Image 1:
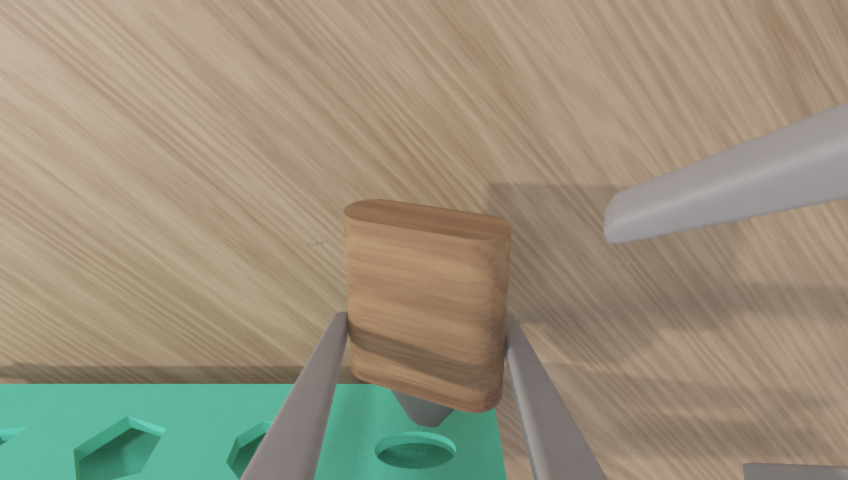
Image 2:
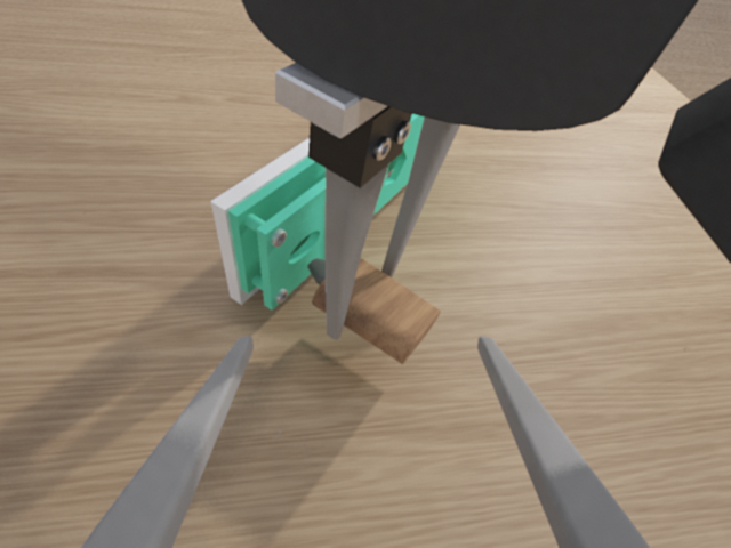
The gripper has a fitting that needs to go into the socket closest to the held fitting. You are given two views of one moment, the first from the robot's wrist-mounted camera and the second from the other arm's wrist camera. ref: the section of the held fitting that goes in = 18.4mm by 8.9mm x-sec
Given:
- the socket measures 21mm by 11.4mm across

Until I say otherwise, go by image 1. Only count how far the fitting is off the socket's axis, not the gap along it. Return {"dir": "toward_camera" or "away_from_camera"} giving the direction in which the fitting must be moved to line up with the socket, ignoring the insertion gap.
{"dir": "toward_camera"}
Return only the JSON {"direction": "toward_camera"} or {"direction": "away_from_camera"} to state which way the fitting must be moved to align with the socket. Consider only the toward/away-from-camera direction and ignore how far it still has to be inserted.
{"direction": "toward_camera"}
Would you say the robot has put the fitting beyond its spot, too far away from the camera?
Yes
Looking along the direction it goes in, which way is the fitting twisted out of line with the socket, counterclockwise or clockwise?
It's twisted 22.9° clockwise out of line.
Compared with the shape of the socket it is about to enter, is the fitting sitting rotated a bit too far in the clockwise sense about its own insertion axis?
Yes
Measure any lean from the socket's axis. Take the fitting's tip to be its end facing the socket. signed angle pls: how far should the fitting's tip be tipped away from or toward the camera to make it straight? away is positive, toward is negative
+2.7°
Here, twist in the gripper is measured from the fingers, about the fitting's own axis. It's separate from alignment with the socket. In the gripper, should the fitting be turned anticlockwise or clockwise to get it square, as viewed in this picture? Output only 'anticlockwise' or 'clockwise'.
anticlockwise
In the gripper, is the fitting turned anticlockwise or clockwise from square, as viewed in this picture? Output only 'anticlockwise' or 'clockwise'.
clockwise
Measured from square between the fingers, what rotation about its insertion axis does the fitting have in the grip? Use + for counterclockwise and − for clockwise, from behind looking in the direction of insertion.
-22.9°
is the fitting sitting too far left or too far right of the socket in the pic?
too far right
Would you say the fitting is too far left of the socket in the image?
No
